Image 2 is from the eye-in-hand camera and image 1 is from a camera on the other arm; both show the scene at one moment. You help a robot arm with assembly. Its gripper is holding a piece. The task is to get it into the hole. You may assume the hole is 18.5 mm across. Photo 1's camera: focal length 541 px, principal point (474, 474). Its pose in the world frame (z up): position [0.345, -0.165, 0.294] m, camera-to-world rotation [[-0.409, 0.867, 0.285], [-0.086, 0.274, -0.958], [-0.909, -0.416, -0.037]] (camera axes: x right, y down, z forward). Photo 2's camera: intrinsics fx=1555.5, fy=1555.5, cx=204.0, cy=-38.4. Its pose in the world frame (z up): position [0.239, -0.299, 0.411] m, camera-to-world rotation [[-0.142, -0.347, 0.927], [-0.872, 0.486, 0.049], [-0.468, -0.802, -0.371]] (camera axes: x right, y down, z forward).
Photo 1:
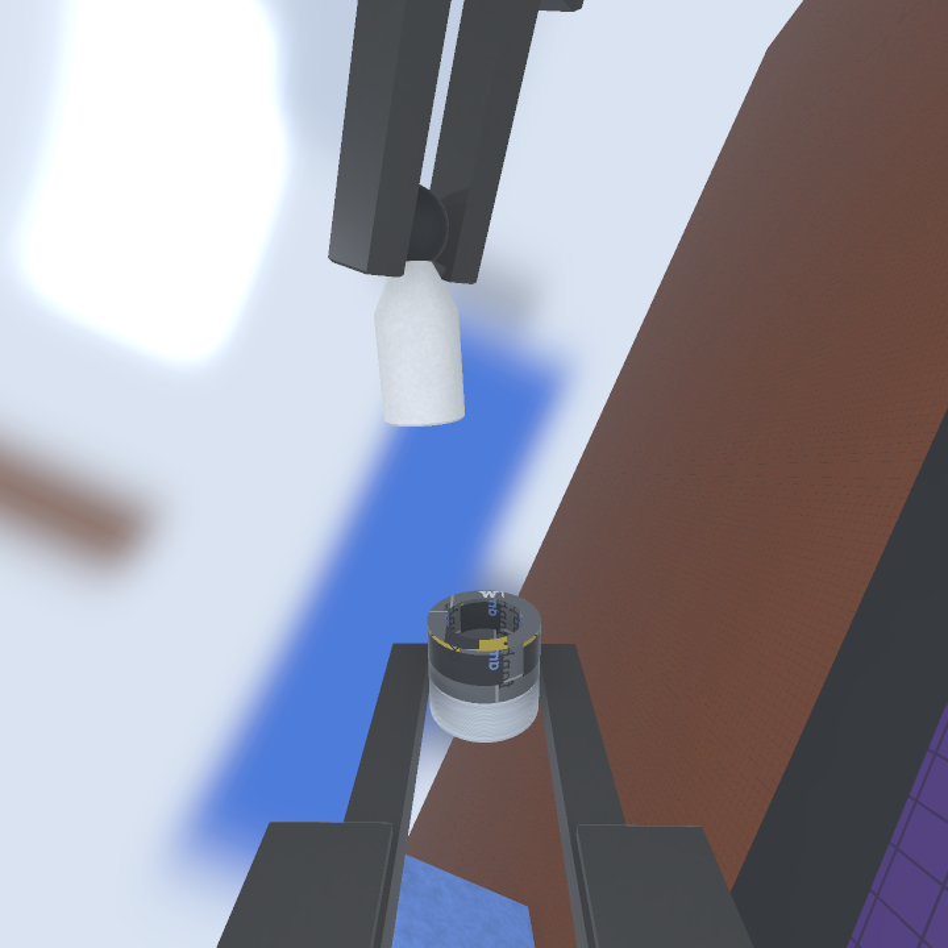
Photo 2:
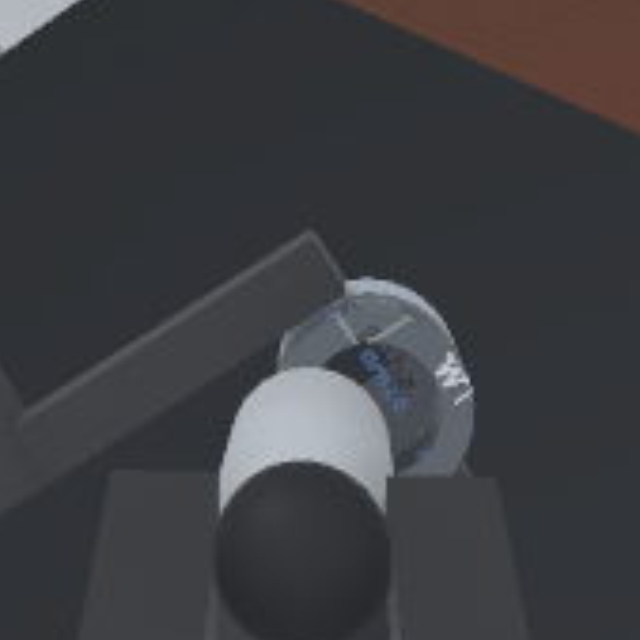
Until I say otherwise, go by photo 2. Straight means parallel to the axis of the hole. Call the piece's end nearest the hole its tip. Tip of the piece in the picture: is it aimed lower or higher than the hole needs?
lower
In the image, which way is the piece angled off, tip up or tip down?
Tip down
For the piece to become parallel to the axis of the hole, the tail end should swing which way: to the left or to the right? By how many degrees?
1.1° right
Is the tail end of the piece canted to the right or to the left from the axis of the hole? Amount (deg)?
1.1° left
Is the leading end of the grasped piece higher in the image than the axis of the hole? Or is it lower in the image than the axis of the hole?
higher
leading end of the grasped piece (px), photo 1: (425, 419)
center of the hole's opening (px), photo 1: (483, 617)
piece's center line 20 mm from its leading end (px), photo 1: (417, 320)
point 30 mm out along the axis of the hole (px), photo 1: (483, 497)
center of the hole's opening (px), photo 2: (374, 410)
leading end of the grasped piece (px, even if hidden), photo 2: (310, 446)
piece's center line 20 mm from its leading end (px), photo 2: (306, 499)
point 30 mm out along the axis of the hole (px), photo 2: (385, 479)
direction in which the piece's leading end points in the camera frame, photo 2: [0.08, 0.07, 0.99]
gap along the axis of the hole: 48 mm
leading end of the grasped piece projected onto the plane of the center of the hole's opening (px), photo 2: (309, 344)
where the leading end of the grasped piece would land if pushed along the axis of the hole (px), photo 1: (431, 623)
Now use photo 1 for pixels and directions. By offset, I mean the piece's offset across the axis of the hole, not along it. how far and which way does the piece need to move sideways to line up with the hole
12 mm right
